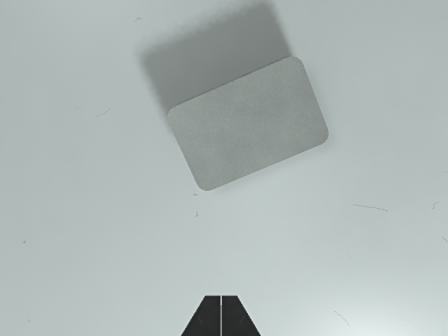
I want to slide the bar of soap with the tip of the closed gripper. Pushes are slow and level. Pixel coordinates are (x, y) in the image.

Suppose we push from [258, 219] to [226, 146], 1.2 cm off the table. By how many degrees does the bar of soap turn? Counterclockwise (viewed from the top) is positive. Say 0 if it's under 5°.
-24
